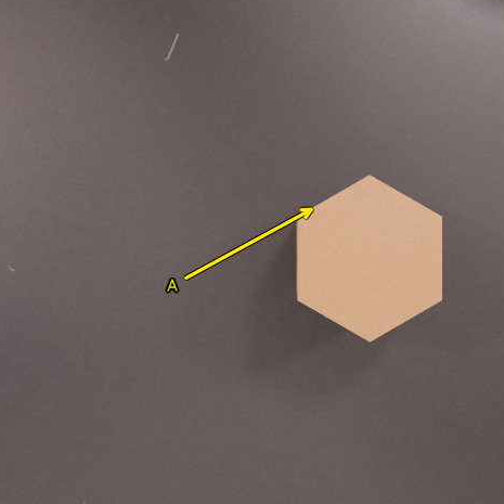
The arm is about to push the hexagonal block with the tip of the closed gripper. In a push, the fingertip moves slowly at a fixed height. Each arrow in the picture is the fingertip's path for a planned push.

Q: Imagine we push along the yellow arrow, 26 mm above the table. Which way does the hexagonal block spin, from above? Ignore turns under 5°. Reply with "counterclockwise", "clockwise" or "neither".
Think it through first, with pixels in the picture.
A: The push goes from [185, 278] to [311, 209].
In the picture, it goes mostly right.
The center of mass is at [362, 257].
The push's line passes above the center of mass.
Pushing right, above the center of mass, turns it clockwise.
Answer: clockwise
